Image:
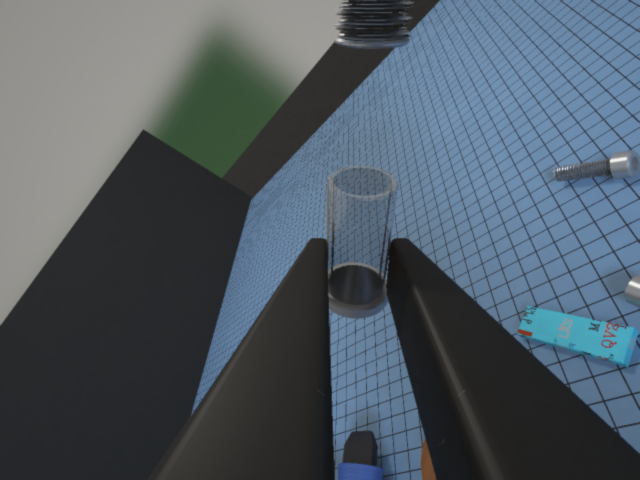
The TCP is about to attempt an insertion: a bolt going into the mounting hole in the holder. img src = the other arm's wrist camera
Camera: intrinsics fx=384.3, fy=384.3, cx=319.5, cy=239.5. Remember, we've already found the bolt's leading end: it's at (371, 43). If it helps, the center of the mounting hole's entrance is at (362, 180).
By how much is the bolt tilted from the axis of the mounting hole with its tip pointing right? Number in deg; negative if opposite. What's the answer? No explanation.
1
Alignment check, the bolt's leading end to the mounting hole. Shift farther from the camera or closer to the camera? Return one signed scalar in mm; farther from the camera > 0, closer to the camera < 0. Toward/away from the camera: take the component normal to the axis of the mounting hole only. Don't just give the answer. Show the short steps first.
Tip at (371, 43), mounting hole at (362, 180)
Gap along the axis ≈ 26.7 mm
Pushed straight in, it lands at (360, 193)
Its miss has a component of 12.3 px closer to the camera
Scale that way ≈ 2.4 px/mm
Offset = 12.3 / 2.4 = 5.1 mm
Final answer: 5.1
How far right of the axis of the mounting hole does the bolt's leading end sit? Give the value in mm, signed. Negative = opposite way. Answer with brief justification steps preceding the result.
Tip at (371, 43), mounting hole at (362, 180)
Gap along the axis ≈ 26.7 mm
Pushed straight in, it lands at (360, 193)
Its miss has a component of 1.0 px left
Scale that way ≈ 4.96 px/mm
Offset = 1.0 / 4.96 = 0.2 mm
Final answer: -0.2
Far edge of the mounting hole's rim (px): (363, 167)
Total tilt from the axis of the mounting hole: 3 degrees
